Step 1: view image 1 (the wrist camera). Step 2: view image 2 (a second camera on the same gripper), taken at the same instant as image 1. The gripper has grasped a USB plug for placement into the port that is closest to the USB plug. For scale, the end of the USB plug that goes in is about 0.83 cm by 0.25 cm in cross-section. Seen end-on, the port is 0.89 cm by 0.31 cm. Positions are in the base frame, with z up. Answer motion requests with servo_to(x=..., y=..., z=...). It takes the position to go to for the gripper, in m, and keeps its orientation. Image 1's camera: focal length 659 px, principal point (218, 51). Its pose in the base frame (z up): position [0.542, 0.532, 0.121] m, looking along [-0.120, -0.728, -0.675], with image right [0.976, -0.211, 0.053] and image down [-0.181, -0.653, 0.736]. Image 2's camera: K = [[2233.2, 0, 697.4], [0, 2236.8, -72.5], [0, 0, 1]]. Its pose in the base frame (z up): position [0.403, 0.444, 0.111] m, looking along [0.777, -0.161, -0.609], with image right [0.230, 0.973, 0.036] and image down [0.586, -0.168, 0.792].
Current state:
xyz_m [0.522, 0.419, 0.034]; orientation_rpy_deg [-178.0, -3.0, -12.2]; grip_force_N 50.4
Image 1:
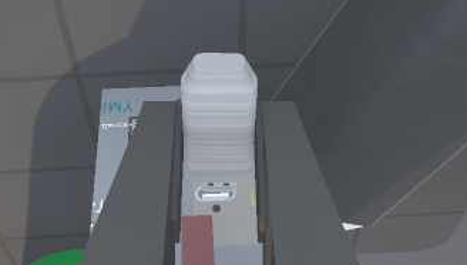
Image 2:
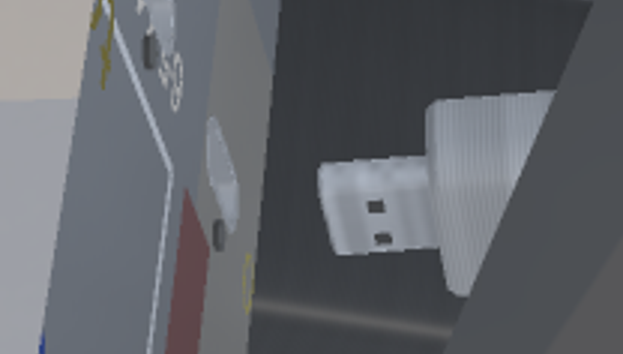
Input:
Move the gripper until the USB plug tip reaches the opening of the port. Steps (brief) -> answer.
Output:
Now at [0.522, 0.419, 0.034]
Move by [-0.002, -0.006, -0.003]
x: 0.522 - 0.002 = 0.520
y: 0.419 - 0.006 = 0.413
z: 0.034 - 0.003 = 0.031
So: servo_to(x=0.520, y=0.413, z=0.031)
